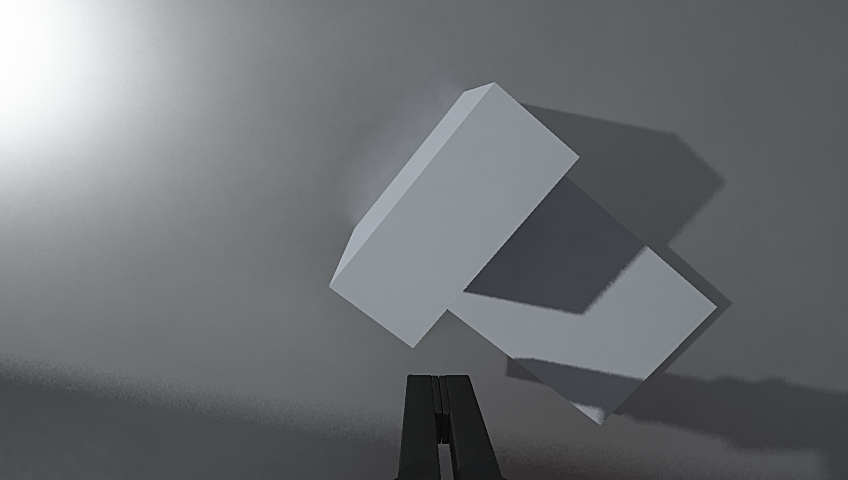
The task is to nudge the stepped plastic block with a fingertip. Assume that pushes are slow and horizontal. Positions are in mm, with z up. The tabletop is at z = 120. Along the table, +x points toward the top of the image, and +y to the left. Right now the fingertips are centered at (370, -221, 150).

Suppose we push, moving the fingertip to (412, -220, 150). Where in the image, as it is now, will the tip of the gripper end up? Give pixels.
(436, 249)

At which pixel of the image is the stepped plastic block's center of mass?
(493, 238)

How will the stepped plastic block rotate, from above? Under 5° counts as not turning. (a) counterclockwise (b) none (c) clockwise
c
